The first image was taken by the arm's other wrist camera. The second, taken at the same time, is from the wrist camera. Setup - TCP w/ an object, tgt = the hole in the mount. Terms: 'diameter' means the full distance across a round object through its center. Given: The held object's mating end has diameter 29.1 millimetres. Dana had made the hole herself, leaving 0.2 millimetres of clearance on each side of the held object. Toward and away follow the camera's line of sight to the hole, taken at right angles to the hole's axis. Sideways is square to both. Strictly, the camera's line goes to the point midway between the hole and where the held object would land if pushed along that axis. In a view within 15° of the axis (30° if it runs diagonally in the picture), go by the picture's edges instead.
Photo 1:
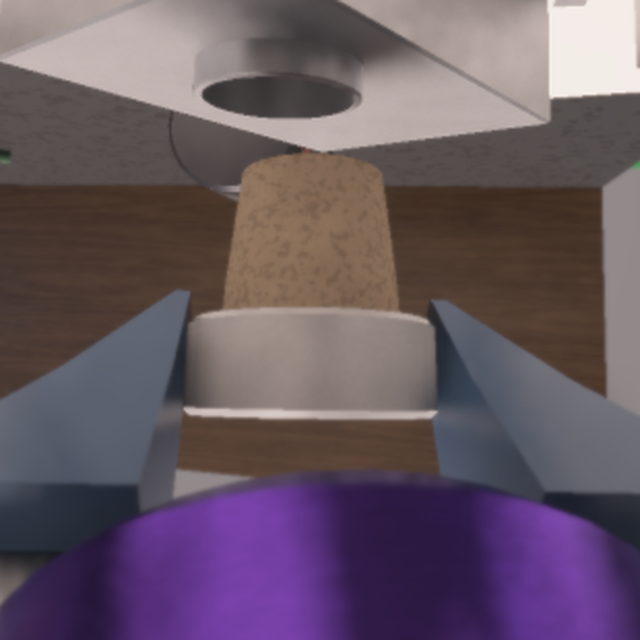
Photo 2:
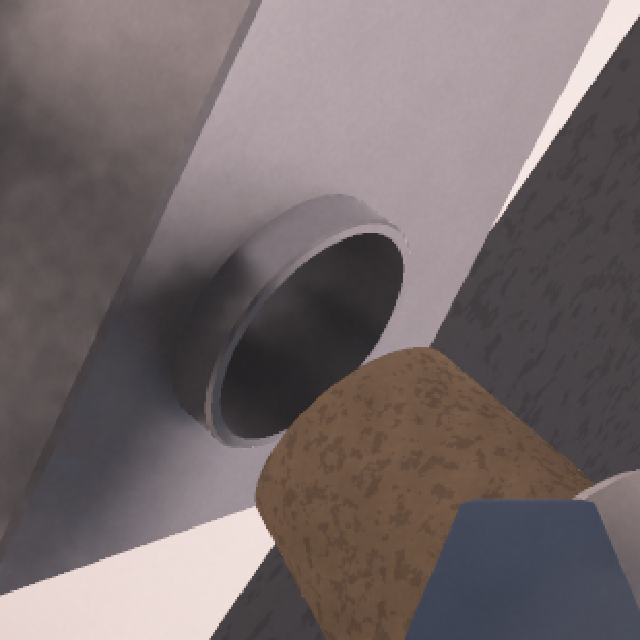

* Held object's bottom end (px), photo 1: [312, 177]
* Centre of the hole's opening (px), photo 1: [277, 100]
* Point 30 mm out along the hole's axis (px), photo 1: [270, 255]
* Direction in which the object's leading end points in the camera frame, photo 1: [0.01, -0.96, 0.30]
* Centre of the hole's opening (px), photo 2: [318, 336]
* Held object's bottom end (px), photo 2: [358, 436]
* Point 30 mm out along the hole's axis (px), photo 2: [505, 487]
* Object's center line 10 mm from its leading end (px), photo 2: [414, 505]
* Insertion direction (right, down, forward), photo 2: [-0.77, -0.48, 0.42]
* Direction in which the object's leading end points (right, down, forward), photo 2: [-0.66, -0.56, 0.50]
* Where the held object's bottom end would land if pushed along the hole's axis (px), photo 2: [258, 352]
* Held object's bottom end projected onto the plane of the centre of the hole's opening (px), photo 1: [315, 90]

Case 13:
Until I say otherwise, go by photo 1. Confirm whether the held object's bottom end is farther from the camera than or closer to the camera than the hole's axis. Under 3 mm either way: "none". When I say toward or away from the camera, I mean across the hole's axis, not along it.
Closer

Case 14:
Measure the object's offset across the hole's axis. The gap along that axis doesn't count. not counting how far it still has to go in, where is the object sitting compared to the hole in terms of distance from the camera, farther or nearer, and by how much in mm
nearer, 7.5 mm

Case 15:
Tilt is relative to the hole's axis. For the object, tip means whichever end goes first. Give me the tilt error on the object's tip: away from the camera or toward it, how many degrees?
Away from the camera, 9°

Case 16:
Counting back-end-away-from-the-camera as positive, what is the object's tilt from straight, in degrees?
-9 degrees

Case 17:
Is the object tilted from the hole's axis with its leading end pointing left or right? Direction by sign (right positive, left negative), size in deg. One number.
-1
